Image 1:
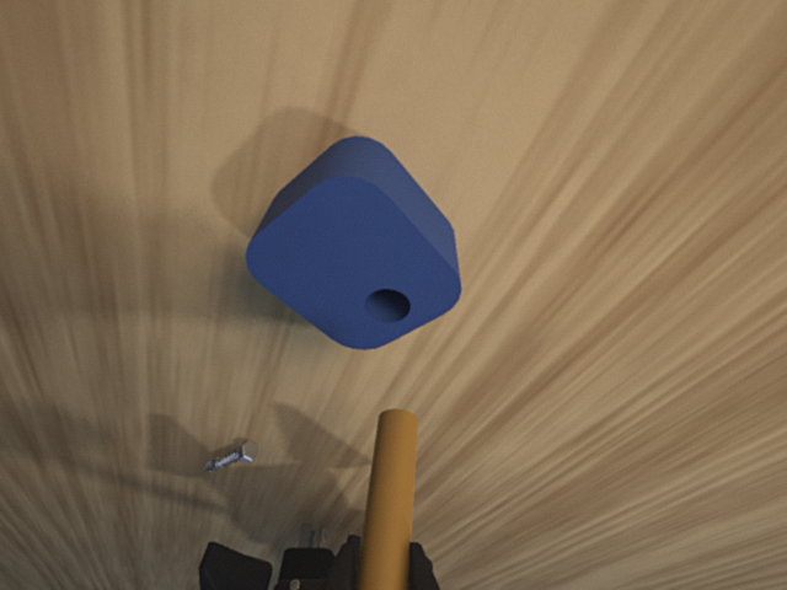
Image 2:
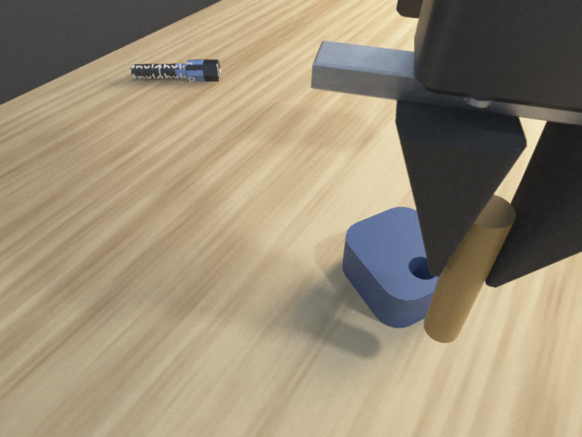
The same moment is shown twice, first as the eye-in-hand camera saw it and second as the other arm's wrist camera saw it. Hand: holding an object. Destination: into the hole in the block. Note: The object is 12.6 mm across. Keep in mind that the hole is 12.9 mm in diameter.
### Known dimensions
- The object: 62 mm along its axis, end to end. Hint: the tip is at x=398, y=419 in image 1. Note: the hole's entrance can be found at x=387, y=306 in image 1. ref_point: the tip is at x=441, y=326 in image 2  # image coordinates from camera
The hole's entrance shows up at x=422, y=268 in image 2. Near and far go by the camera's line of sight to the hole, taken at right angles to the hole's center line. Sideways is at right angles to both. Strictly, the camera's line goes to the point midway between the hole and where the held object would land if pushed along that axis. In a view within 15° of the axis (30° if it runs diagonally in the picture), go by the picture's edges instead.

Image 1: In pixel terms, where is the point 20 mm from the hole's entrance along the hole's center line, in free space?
x=383, y=363

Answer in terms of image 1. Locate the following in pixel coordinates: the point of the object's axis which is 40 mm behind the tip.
x=383, y=569

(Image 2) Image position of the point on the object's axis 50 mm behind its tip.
x=476, y=240

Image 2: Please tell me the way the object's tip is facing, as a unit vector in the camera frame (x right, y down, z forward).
[0.08, 0.67, 0.74]

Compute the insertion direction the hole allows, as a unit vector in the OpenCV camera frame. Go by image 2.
[0.01, 0.69, 0.72]

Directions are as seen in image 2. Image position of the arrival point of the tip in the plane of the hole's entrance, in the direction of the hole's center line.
x=433, y=343

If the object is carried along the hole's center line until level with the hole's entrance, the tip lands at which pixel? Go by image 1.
x=399, y=385

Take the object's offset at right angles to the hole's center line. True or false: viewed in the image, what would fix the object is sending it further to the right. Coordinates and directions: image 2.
False

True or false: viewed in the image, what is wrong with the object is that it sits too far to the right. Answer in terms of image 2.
True

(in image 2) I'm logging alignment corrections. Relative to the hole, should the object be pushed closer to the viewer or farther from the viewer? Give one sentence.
It should be pushed farther from the viewer.

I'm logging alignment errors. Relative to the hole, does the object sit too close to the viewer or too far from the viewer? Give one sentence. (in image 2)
It sits too close to the viewer.

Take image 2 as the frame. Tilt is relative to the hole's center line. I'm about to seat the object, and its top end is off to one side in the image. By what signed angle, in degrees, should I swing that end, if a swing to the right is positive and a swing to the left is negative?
2°

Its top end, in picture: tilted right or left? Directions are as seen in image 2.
left

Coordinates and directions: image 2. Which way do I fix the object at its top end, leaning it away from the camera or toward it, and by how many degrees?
Away from the camera, 3°

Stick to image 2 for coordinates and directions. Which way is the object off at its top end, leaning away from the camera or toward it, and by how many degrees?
Toward the camera, 3°

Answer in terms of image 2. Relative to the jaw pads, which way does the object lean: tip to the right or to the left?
Right

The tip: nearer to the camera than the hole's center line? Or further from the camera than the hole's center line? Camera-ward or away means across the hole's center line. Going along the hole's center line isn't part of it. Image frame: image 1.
Further

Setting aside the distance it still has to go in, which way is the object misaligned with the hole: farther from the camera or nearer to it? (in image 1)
Farther

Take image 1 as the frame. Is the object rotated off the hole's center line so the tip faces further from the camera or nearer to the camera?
Nearer

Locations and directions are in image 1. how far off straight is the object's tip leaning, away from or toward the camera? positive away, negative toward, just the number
-2°
